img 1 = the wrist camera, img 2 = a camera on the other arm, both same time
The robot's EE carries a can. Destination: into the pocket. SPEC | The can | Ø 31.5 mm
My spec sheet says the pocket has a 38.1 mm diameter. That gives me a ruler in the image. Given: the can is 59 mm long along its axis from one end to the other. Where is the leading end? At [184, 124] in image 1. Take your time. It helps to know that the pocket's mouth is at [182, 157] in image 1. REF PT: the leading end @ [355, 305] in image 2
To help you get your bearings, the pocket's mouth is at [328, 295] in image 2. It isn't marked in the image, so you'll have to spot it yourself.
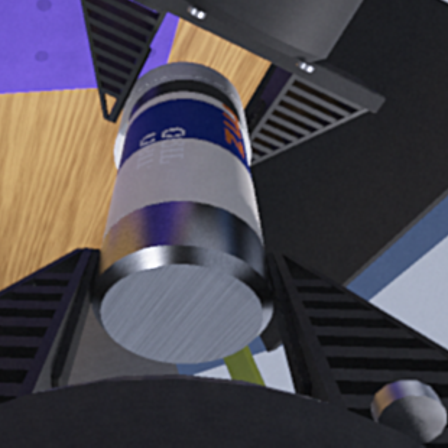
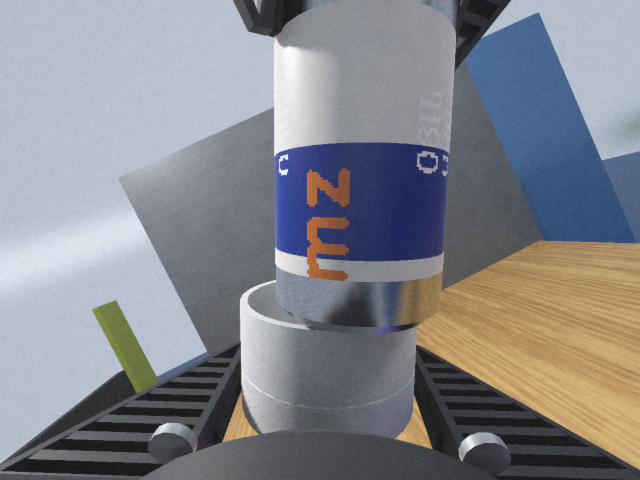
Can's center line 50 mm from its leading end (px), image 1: [182, 273]
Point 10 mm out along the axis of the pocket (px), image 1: [181, 179]
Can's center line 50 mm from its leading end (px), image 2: [361, 38]
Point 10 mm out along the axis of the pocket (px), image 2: [328, 254]
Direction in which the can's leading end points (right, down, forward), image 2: [-0.01, 0.99, 0.12]
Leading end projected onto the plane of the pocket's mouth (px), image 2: [355, 313]
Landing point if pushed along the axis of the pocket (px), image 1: [184, 121]
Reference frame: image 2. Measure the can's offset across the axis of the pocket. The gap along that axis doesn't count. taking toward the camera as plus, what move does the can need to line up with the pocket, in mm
-12 mm
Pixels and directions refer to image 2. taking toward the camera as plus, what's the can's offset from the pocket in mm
+12 mm
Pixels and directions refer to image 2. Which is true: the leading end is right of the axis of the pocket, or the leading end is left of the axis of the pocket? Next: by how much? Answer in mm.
Right, 6 mm
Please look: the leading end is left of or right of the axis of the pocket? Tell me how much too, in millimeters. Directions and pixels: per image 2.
Right, 6 mm
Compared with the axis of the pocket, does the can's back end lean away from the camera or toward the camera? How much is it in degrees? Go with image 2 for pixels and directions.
0°
